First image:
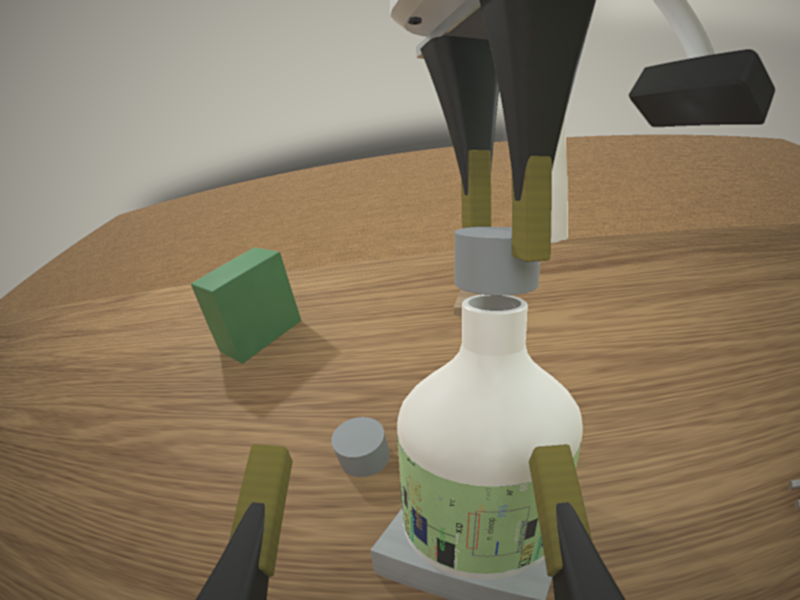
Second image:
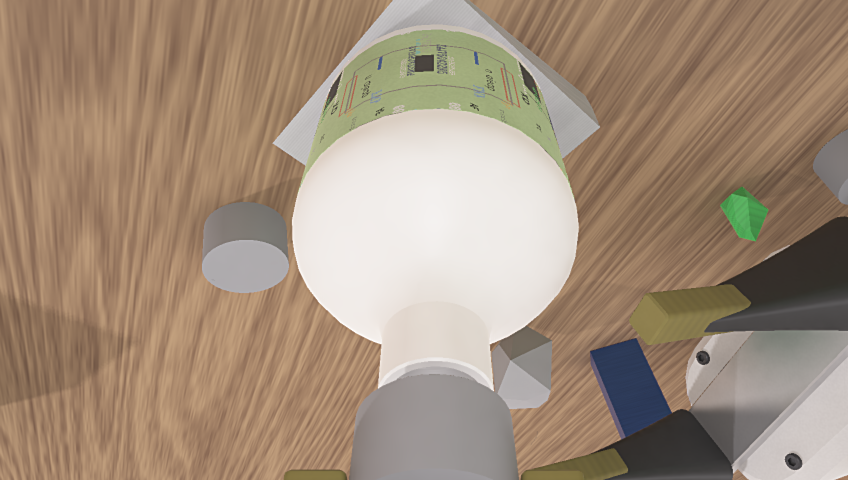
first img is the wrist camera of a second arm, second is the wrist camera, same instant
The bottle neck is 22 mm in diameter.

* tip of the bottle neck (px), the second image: (435, 397)
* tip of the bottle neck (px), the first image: (494, 302)
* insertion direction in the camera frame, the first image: [0.04, 0.96, 0.28]
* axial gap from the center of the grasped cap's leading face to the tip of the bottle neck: 6 mm
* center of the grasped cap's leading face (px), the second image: (433, 423)
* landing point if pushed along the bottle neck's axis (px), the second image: (433, 395)
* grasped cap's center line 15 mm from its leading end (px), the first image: (497, 239)

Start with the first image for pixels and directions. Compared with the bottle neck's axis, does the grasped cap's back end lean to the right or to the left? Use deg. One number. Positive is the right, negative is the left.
0
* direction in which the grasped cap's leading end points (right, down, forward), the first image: [0.03, 0.96, 0.28]
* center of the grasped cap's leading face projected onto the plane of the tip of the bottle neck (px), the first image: (496, 302)

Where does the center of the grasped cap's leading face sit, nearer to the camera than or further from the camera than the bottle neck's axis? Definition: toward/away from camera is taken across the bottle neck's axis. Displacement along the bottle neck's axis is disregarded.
further

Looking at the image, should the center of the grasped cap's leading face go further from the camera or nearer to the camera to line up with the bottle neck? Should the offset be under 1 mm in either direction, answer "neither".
neither
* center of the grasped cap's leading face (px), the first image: (496, 284)
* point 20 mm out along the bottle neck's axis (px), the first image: (495, 243)
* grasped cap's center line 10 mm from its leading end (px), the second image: (433, 474)
